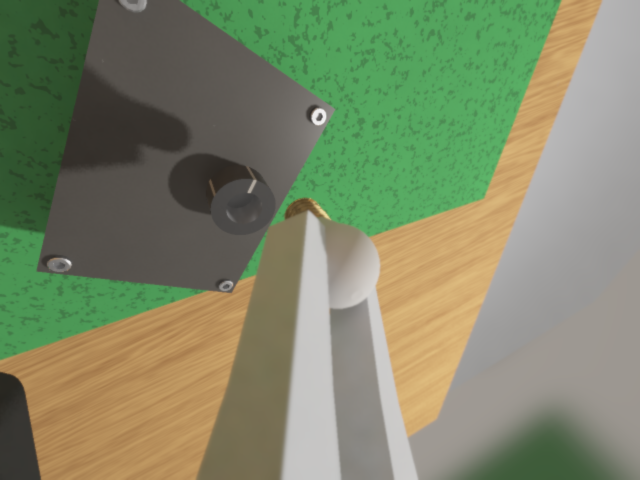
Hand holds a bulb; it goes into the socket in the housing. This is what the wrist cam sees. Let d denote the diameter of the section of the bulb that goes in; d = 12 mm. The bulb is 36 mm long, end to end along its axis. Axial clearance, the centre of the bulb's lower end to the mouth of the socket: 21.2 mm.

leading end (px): (301, 213)
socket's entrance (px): (244, 208)
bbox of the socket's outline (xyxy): [226, 192, 262, 223]
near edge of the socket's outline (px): (235, 195)
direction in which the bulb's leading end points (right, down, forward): [-0.40, -0.58, 0.71]
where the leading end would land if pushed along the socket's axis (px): (280, 183)
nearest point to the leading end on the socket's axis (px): (260, 242)
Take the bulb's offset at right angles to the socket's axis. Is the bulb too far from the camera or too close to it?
Too close to the camera, by 2.0 mm.
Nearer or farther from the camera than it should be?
nearer
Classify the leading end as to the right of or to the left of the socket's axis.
right
